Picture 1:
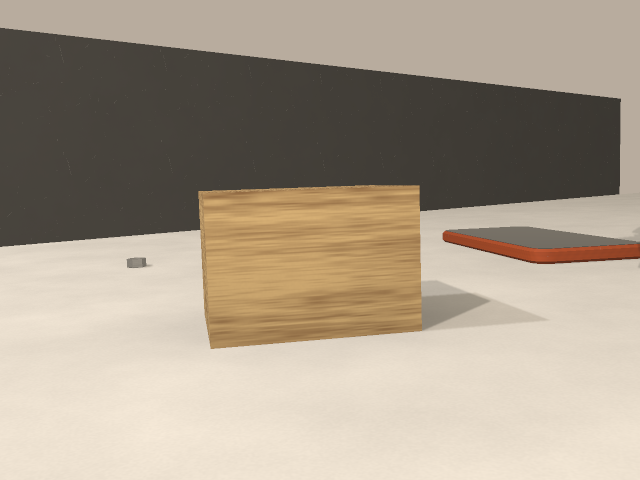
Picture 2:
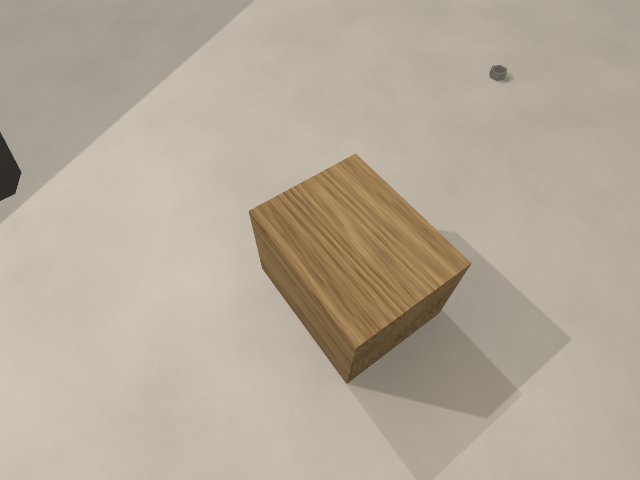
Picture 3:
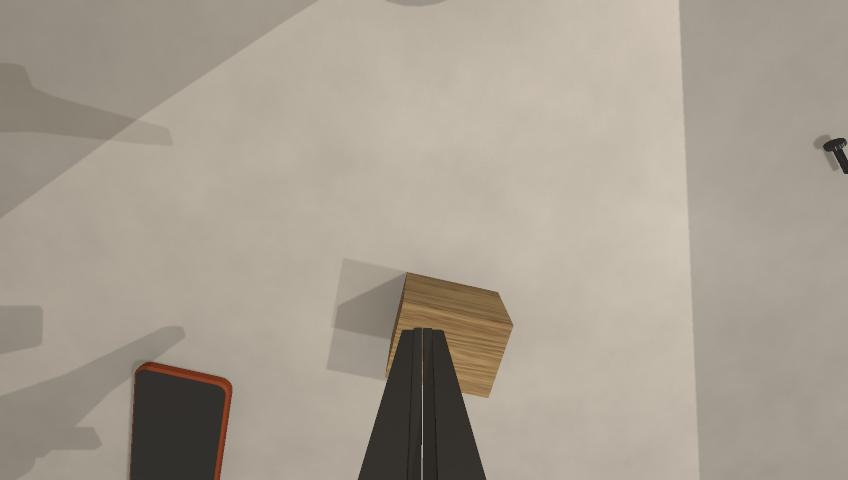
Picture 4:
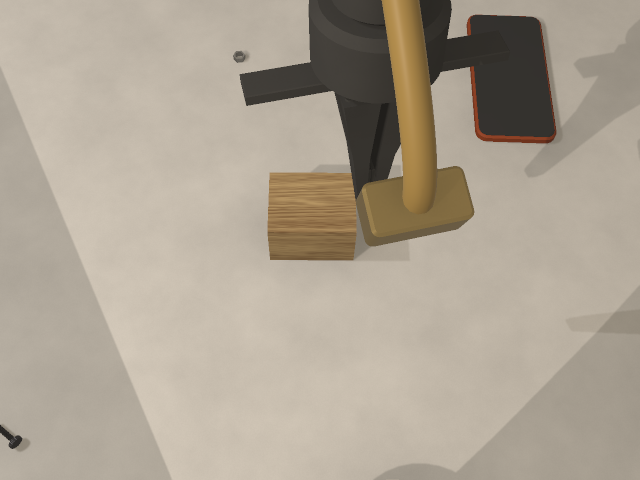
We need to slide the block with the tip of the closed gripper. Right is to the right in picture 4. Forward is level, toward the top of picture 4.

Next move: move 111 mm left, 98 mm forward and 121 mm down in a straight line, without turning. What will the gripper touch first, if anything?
Nothing
